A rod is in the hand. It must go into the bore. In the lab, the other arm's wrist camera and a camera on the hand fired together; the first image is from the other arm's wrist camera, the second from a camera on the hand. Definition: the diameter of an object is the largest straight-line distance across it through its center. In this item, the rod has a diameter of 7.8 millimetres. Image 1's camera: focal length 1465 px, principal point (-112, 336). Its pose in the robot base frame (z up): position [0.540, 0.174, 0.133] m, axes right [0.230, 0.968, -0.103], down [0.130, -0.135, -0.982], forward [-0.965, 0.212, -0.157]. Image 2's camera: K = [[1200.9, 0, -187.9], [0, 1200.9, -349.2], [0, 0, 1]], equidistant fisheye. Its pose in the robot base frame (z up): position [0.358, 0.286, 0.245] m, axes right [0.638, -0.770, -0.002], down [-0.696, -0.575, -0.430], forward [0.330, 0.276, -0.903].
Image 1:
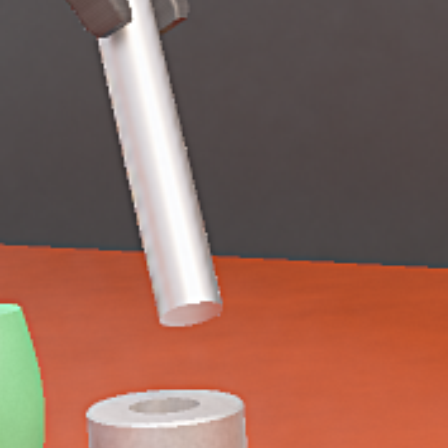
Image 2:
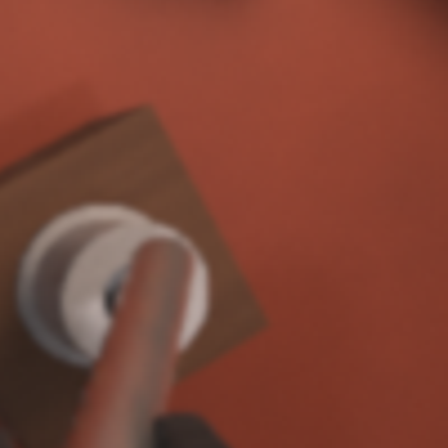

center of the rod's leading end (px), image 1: (191, 314)
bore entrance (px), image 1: (164, 405)
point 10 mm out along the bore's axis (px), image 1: (158, 327)
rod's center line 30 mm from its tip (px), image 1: (142, 101)
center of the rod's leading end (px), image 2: (162, 265)
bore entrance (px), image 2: (136, 296)
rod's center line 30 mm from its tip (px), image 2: (127, 391)
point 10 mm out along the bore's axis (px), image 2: (157, 303)
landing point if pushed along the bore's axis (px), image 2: (136, 260)
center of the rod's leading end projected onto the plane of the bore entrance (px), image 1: (197, 407)
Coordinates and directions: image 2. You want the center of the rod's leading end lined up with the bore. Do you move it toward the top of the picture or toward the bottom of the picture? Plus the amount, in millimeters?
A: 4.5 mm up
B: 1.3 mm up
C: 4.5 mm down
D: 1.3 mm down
C
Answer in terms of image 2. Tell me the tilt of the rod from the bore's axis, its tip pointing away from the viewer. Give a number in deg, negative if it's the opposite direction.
+15.4
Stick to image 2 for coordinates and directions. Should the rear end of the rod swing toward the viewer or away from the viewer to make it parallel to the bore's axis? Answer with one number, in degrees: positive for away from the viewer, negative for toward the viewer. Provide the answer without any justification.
+15.4
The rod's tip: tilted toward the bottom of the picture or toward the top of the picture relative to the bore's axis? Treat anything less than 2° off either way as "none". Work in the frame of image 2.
up
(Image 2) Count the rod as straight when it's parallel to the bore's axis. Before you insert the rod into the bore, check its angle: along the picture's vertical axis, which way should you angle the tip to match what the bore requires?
Down
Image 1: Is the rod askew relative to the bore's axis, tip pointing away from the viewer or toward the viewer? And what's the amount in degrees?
toward, 29.0°
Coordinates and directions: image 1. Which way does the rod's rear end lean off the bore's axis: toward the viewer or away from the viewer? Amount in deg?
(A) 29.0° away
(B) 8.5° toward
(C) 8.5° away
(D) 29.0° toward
A
